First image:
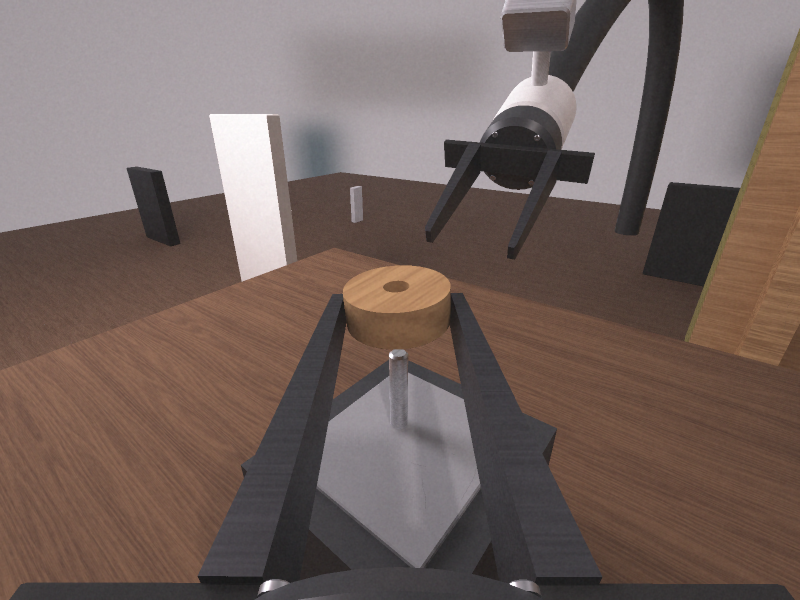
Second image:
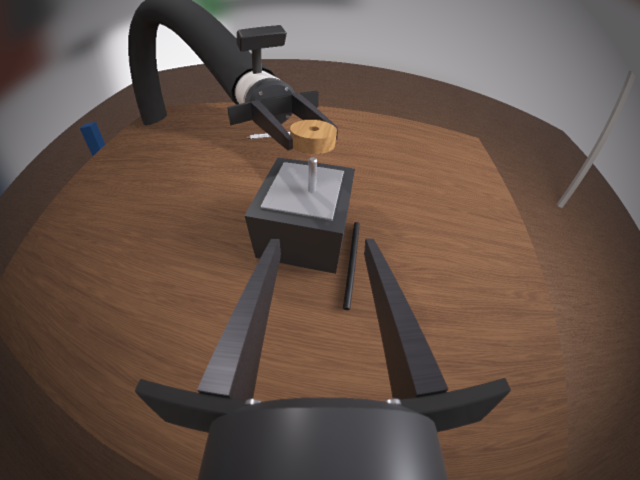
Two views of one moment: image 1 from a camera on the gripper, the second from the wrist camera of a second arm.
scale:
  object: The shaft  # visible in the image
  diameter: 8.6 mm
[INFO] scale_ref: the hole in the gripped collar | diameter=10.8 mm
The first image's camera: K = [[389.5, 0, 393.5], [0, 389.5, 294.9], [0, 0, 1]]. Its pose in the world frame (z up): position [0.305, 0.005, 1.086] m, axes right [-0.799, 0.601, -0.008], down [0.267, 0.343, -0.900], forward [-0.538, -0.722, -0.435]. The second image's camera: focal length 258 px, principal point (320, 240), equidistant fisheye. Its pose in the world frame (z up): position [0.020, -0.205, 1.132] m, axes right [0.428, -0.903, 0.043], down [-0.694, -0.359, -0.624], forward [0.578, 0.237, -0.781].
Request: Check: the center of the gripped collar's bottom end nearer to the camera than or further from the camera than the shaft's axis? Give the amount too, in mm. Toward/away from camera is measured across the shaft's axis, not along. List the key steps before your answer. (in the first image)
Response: The first image: lower end at (398, 320), shaft at (398, 352)
The second image: lower end at (312, 143), shaft at (312, 159)
Let g be the gap along the axis, d the offset away from the first image's camera, and s the offset to the right in the first image
s ≈ 0.0 mm
In the first image it looks 13.5 mm out along the axis: 0.83 g + 0.56 d = 13.5
In the second image it looks 15.5 mm out along the axis: 0.83 g - 0.49 d - 0.25 s = 15.5
Solving: g = 17.6 mm, d = -1.9 mm
=> Nearer, 1.9 mm
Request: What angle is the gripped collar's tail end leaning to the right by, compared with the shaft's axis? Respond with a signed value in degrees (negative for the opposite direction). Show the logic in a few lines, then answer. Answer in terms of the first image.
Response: Lower end at (398, 320)
10 mm back along its center line: (397, 299)
If it were straight, that would be at (398, 299)
The difference has a component of 1.3 px to the left
At about 2.44 px/mm, that's 1.3 / 2.44 = 0.5 mm
Its tail end leans asin(0.5 / 10) = 3° that way, so its lower end points to the right
=> -3
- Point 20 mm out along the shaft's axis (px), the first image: (398, 313)
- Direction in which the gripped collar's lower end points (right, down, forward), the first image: [0.06, 0.89, 0.45]
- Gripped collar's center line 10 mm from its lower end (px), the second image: (313, 134)
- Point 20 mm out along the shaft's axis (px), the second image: (313, 141)
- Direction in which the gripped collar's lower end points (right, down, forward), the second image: [-0.08, 0.66, 0.75]
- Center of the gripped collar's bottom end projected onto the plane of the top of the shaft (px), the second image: (312, 158)
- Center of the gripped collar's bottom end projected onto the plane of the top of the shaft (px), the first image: (398, 354)
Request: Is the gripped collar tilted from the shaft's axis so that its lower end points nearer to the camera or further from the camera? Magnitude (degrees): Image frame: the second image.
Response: Nearer, 3°
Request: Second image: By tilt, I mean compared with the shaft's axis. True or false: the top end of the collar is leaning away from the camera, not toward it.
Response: True
